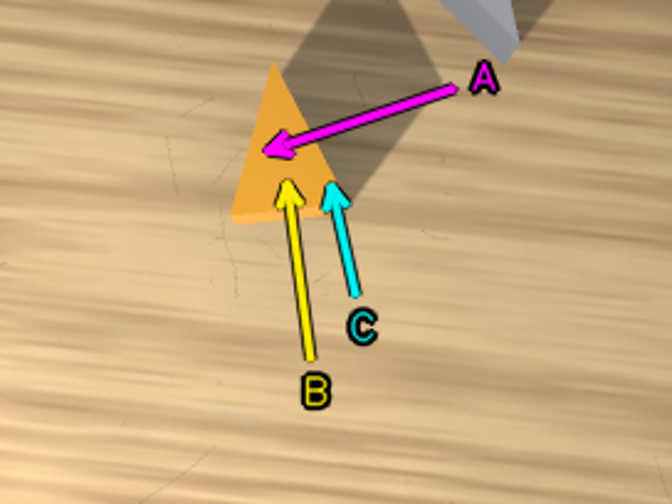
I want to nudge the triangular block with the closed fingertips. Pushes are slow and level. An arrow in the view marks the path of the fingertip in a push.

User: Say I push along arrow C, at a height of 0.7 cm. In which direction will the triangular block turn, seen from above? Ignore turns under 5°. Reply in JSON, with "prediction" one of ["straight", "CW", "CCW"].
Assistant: {"prediction": "CCW"}
